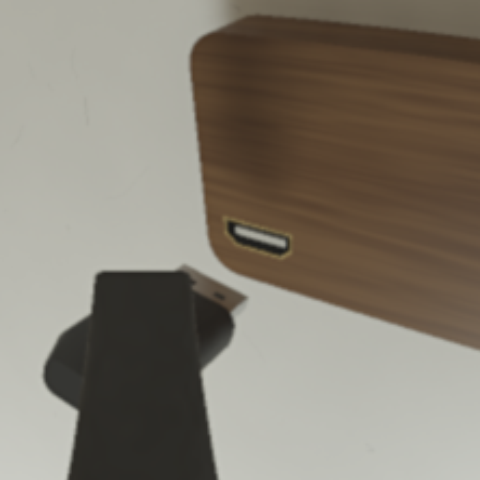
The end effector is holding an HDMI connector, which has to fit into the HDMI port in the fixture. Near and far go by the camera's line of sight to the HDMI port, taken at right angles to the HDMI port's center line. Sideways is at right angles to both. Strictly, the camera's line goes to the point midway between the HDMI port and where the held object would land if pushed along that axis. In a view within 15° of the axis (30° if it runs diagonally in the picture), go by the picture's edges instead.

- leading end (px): (214, 289)
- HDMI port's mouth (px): (257, 238)
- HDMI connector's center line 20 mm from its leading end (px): (153, 337)
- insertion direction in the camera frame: [0.65, -0.40, 0.65]
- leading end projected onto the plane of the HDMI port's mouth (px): (252, 256)

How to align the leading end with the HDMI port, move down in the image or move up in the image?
up

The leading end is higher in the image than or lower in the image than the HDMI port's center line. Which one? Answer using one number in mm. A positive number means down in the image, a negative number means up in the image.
2.0

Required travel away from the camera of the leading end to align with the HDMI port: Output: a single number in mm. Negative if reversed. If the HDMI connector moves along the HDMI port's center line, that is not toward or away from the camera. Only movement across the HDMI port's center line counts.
-4.3

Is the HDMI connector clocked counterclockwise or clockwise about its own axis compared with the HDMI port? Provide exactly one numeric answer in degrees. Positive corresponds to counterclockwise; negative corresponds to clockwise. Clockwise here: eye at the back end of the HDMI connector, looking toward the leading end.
-14

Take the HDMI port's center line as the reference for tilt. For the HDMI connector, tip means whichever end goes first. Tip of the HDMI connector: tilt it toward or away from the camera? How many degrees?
Toward, 11°

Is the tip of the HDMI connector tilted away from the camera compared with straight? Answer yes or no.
yes
